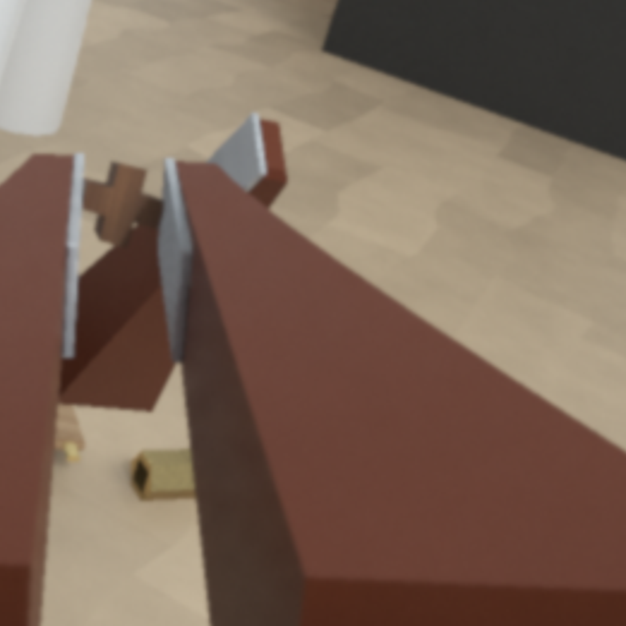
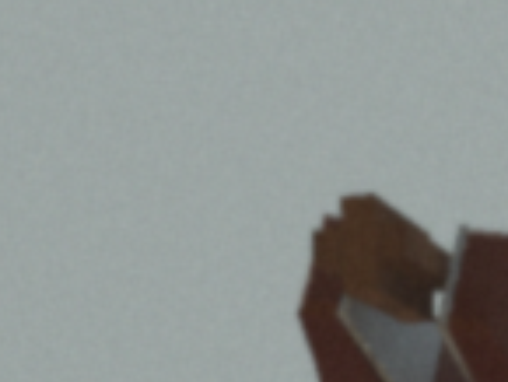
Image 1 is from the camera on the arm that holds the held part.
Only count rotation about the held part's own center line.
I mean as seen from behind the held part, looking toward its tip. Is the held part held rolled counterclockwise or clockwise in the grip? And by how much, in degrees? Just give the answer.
11 degrees clockwise
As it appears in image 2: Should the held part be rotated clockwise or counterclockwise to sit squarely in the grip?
Clockwise
